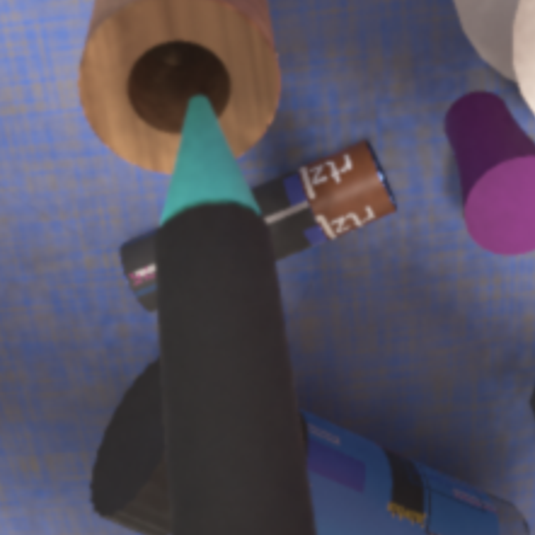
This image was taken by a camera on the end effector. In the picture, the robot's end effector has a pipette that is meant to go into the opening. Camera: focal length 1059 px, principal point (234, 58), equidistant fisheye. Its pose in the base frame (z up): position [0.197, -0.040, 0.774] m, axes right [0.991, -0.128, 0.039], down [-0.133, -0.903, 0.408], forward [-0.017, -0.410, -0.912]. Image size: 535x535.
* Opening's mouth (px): (179, 88)
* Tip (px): (198, 103)
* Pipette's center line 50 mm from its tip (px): (241, 507)
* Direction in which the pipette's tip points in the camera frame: [-0.09, -0.65, 0.75]
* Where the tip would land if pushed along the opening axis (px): (198, 97)
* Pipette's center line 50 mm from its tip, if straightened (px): (205, 403)
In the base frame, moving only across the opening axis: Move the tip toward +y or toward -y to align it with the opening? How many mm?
+y, 2 mm
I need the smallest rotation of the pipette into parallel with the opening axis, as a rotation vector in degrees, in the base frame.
[-17, -1, 0]
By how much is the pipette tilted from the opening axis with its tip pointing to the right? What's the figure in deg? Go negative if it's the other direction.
-3.5
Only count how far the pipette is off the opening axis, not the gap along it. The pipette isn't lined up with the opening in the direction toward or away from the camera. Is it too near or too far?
Too far
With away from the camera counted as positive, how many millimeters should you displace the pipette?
-1 mm
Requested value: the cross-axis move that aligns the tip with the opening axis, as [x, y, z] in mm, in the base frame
[-2.1, 1.5, 0.0]
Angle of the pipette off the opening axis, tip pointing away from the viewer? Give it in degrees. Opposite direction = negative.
-16.5
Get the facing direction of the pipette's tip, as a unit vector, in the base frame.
[-0.02, 0.29, -0.96]
